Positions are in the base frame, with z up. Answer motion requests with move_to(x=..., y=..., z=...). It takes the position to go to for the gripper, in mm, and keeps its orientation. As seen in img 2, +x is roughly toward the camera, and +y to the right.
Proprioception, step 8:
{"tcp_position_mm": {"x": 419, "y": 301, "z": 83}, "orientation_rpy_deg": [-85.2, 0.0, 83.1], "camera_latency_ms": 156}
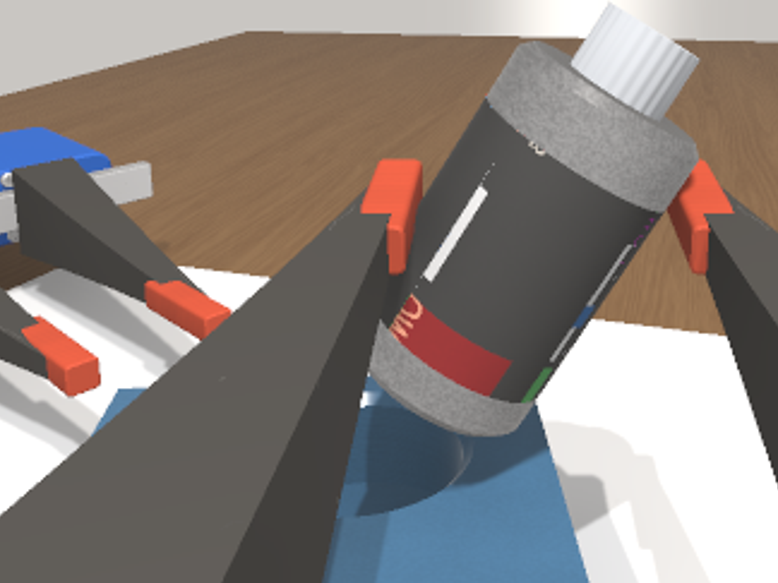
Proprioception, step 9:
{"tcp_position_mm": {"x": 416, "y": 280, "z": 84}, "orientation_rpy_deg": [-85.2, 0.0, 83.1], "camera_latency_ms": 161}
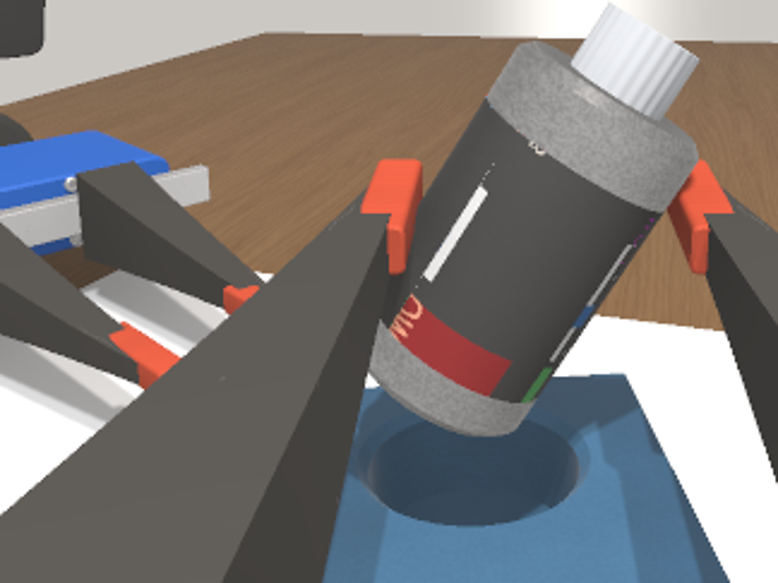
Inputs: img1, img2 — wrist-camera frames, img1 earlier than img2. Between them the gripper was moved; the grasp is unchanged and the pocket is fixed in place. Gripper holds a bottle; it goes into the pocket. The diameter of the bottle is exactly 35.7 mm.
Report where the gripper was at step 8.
{"x": 419, "y": 301, "z": 83}
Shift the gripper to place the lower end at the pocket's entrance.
move_to(x=414, y=288, z=66)
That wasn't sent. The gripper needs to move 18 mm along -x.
move_to(x=398, y=280, z=84)
